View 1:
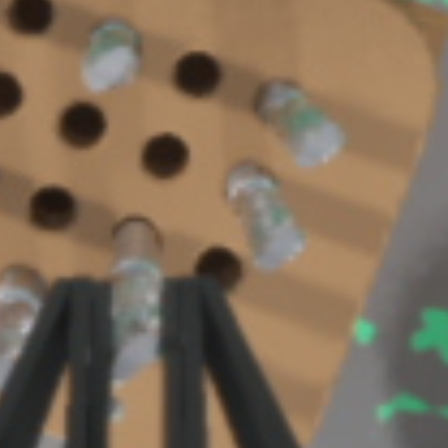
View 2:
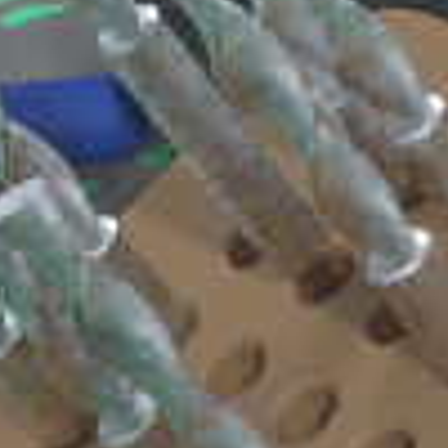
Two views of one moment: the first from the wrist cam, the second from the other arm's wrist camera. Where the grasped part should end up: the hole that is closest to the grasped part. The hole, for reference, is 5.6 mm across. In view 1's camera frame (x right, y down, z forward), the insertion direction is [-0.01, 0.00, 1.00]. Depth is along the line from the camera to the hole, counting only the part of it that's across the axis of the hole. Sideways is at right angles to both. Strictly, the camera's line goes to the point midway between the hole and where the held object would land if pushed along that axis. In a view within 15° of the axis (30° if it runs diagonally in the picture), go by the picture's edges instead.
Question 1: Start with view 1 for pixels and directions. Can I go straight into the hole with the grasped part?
Yes. It's lined up and straight, so push it straight in.
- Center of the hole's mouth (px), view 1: [135, 239]
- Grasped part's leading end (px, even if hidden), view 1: [135, 243]
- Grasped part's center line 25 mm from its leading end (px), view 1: [135, 283]
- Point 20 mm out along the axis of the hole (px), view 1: [135, 270]
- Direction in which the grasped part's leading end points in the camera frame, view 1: [-0.01, 0.00, 1.00]
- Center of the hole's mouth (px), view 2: [320, 275]
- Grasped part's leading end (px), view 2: [304, 254]
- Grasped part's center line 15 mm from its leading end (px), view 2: [202, 124]
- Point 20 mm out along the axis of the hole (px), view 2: [183, 102]
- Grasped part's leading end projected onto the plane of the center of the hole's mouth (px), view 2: [321, 274]
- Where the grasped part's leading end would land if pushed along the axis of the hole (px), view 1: [135, 239]
